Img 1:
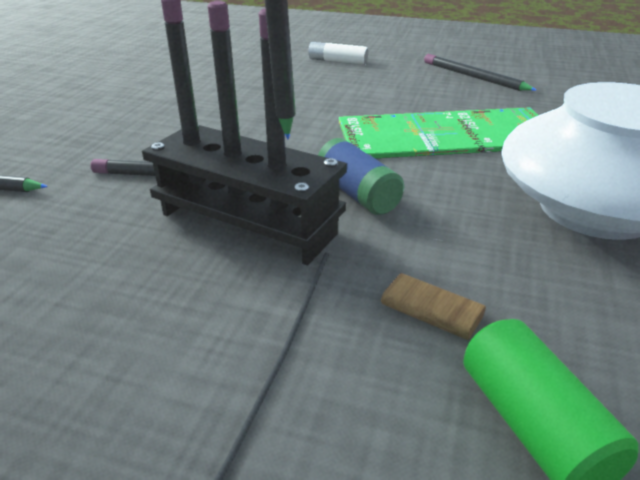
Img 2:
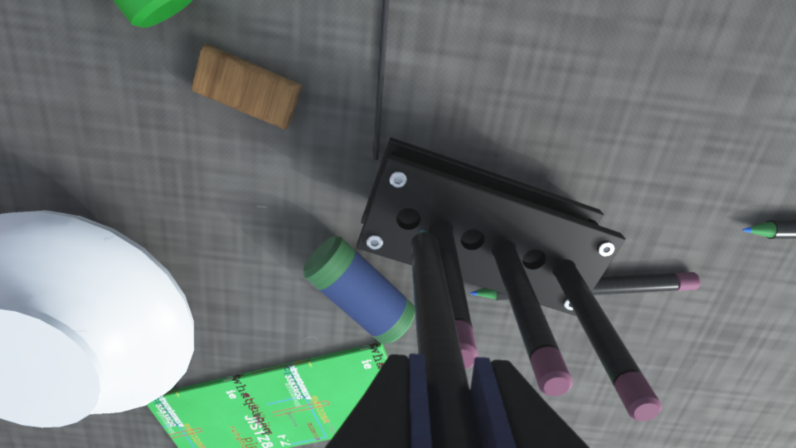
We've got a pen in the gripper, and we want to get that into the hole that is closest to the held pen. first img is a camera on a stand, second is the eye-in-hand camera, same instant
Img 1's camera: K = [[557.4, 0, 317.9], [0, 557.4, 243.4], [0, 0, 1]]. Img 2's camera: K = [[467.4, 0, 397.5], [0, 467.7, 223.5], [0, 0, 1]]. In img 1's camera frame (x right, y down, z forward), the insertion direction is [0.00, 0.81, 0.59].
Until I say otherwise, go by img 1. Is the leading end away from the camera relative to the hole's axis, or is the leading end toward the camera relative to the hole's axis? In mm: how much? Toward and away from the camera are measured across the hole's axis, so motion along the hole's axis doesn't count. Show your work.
Img 1: leading end at (287, 139), hole at (300, 171)
Img 2: leading end at (422, 231), hole at (408, 219)
Let g be the gap along the axis, d the offset away from img 1's camera, and s the offset to the right in img 1
s ≈ -5.0 mm
In img 1 it looks 13.5 mm out along the axis: 0.88 g + 0.48 d + 0.01 s = 13.5
In img 2 it looks 3.9 mm out along the axis: 0.44 g + 0.88 d + 0.18 s = 3.9
Solving: g = 17.1 mm, d = -3.1 mm
=> Toward, 3.1 mm
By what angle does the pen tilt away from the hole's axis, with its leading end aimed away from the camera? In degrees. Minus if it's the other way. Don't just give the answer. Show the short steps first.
If it were straight, the pen would be seen about 65° from end-on
It's seen about 58° from end-on
Its tail end leans 65 - 58 = 7° toward the camera, so its leading end points away from the camera
=> 7
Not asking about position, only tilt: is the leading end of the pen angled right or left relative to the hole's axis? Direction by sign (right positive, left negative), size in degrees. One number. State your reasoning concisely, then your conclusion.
Leading end at (287, 139)
50 mm back along its center line: (277, 17)
If it were straight, that would be at (283, 12)
The difference has a component of 5.4 px left
At about 2.78 px/mm, that's 5.4 / 2.78 = 1.9 mm
Its tail end leans asin(1.9 / 50) = 2° that way, so its leading end points right
=> 2
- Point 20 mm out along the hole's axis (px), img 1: (299, 129)
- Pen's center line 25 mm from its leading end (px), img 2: (426, 264)
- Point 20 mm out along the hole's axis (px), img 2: (409, 246)
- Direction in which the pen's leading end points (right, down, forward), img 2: [0.00, -0.34, 0.94]
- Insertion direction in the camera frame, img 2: [0.01, -0.44, 0.90]
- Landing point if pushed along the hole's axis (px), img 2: (420, 208)
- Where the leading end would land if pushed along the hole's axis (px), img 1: (289, 175)
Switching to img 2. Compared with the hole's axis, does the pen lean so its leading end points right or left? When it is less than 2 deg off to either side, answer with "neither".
neither
